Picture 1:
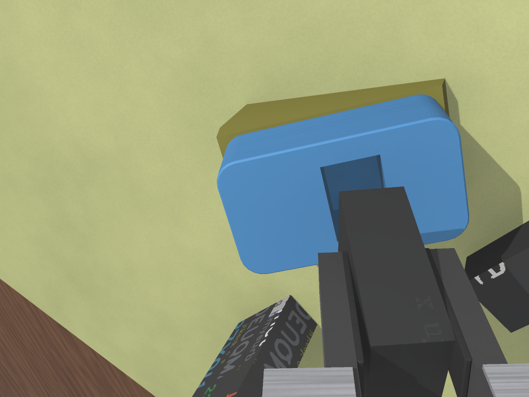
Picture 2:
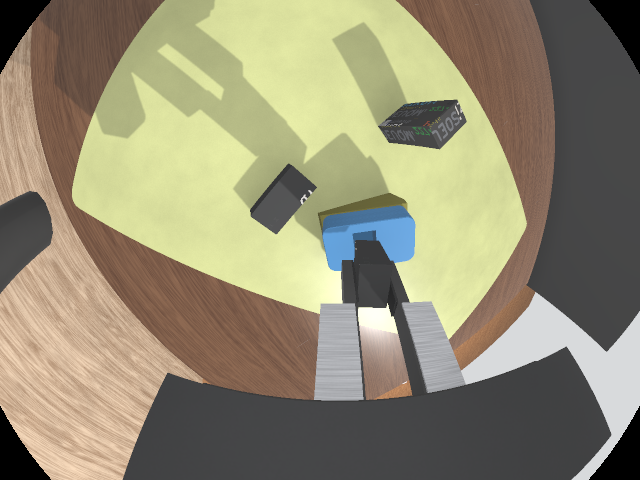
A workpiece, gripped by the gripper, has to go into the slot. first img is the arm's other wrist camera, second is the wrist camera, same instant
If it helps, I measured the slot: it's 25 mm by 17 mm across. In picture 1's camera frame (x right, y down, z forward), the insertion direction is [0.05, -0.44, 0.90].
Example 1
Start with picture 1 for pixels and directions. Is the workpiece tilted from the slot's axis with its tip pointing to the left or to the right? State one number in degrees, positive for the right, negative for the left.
-1

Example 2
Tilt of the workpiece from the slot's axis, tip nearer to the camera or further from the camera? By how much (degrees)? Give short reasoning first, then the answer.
If it were straight, the workpiece would be seen about 30° from end-on
It's seen about 45° from end-on
Its back end leans 45 - 30 = 15° further from the camera, so its tip points nearer to the camera
Answer: 15° nearer

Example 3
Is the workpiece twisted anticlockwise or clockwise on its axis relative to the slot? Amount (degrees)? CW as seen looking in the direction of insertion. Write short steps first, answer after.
Across its tip, its midline runs from (338, 225) to (399, 221)
Matched to the slot, that would run from (338, 229) to (399, 217)
So it's rolled about 10° clockwise
Answer: 10° clockwise
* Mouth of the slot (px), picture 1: (357, 200)
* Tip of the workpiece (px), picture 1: (369, 223)
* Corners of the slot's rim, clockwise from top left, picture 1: (320, 167), (380, 154), (393, 231), (337, 242)
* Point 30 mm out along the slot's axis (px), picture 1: (369, 255)
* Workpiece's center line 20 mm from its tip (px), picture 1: (383, 280)
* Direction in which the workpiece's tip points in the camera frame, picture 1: [-0.03, -0.65, 0.76]
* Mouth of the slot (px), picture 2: (365, 246)
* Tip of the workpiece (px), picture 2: (366, 257)
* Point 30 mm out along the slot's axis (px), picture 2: (371, 271)
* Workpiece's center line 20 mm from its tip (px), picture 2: (368, 268)
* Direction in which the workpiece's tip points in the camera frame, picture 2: [0.11, -0.25, 0.96]
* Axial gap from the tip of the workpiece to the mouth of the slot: 14.2 mm
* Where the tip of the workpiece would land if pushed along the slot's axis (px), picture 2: (363, 246)
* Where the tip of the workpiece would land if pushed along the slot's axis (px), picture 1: (363, 199)

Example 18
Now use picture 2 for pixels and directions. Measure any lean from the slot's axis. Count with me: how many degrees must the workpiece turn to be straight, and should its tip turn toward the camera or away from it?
15 degrees, toward the camera.
